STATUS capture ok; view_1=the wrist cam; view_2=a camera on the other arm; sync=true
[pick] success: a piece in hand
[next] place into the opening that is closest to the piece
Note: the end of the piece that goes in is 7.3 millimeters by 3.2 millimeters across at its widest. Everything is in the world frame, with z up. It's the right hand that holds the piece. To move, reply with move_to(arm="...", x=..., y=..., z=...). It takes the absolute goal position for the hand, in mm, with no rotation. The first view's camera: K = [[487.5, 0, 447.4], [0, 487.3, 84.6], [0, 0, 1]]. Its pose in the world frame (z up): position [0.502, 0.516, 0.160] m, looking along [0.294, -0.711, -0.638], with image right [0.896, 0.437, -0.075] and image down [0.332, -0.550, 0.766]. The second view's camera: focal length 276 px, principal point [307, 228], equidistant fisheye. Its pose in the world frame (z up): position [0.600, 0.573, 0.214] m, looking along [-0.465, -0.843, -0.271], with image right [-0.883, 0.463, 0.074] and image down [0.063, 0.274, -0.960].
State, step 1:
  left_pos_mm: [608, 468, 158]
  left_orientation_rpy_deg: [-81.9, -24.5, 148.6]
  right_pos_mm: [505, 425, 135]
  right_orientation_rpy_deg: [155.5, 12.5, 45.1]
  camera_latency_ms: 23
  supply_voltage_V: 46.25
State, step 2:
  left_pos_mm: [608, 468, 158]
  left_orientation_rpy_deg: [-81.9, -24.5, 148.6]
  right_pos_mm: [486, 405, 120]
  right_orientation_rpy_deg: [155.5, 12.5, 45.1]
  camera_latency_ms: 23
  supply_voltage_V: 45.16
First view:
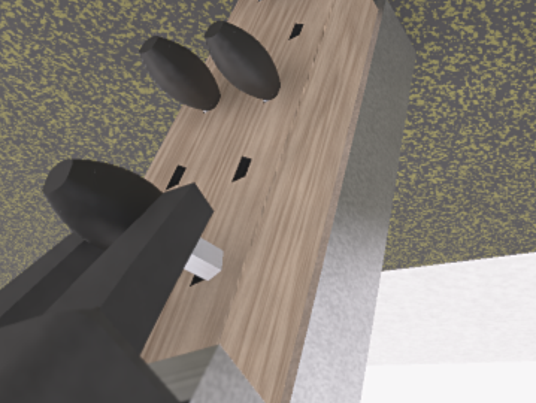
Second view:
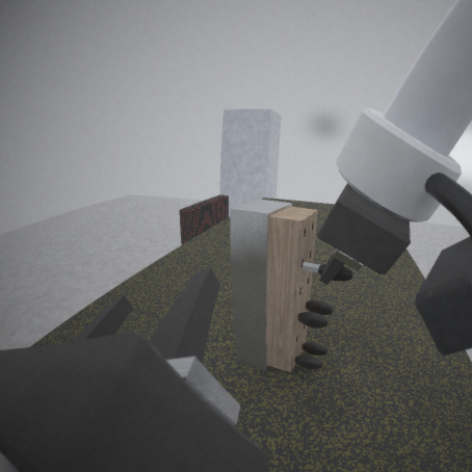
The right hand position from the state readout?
[486, 405, 120]
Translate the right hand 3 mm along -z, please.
move_to(arm="right", x=486, y=405, z=117)
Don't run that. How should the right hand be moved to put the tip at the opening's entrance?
move_to(arm="right", x=484, y=399, z=120)
